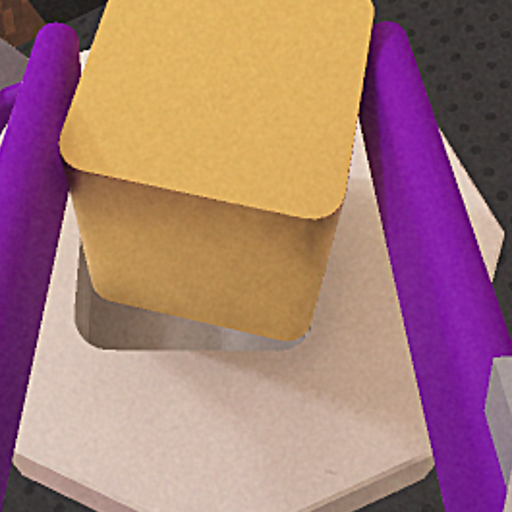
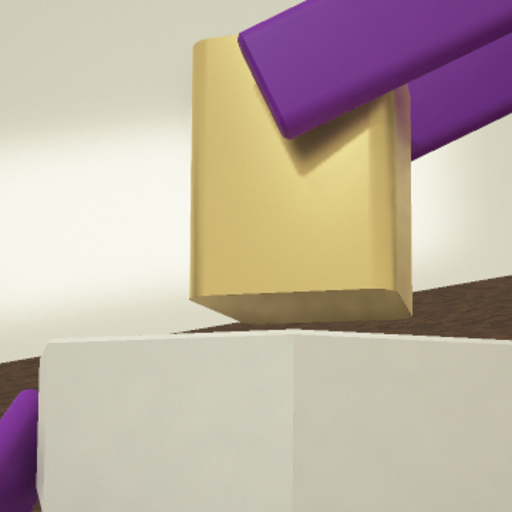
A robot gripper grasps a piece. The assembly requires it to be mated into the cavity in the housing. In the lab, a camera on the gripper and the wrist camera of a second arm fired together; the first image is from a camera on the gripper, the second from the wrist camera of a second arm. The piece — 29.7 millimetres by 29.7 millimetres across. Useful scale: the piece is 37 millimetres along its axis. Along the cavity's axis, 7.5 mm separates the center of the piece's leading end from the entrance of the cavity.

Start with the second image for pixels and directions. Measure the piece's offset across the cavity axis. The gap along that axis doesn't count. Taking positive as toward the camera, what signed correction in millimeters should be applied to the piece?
+3.5 mm
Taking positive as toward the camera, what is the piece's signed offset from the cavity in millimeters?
-3.5 mm
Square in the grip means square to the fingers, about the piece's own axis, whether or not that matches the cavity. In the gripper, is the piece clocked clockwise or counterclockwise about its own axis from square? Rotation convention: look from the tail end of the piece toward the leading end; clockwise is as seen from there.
Clockwise
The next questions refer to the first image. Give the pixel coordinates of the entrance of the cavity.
(194, 234)
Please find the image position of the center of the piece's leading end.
(218, 216)
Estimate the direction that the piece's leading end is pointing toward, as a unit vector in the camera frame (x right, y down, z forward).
[0.01, 0.59, 0.80]
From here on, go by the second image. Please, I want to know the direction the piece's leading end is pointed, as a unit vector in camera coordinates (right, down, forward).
[0.00, 1.00, -0.07]
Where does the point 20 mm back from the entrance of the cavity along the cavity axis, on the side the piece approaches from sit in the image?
(305, 223)
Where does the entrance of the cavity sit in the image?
(304, 355)
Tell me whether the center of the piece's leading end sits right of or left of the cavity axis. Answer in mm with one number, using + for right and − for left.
0.5
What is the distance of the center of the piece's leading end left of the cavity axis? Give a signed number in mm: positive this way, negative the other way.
-0.5
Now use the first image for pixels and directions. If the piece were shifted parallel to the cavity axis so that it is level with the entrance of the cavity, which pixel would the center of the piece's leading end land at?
(219, 238)
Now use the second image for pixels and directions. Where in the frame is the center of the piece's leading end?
(308, 309)
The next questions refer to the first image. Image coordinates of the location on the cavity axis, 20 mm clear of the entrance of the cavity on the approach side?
(190, 172)
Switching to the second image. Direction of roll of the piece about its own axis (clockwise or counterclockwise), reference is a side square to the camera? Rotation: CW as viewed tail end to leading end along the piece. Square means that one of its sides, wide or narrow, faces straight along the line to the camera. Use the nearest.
Clockwise
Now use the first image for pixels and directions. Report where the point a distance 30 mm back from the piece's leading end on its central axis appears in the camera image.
(222, 105)
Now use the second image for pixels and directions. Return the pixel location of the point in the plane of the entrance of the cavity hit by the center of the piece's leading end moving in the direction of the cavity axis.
(308, 357)
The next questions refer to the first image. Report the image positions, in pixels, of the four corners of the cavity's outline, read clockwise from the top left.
(89, 133), (303, 133), (315, 351), (70, 349)
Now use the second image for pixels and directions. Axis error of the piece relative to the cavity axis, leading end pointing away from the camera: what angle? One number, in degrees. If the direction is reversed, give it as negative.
-1
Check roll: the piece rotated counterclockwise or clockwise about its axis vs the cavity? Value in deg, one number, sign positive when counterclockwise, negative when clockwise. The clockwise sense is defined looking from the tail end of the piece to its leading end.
-13
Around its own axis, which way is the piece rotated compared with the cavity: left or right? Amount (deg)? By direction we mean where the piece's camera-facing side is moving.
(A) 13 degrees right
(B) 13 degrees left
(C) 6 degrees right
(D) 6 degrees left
B
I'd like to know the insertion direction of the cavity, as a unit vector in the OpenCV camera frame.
[-0.01, 1.00, -0.05]
